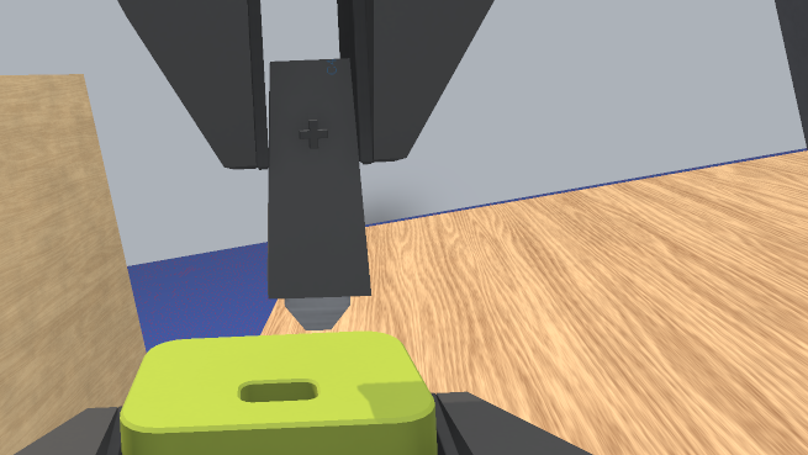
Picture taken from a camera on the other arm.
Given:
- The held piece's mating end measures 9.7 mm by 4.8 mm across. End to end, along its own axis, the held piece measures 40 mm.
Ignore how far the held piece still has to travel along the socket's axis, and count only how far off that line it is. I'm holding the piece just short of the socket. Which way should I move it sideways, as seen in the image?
Left.
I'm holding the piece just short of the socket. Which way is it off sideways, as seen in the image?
Right.
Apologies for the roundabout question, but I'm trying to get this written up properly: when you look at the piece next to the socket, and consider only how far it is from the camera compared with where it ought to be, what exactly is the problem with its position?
It's too far from the camera
